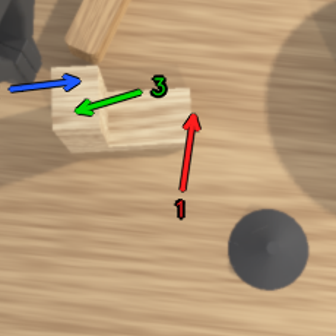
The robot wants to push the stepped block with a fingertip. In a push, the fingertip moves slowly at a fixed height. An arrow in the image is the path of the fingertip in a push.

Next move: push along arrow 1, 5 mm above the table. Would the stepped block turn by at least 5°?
Yes
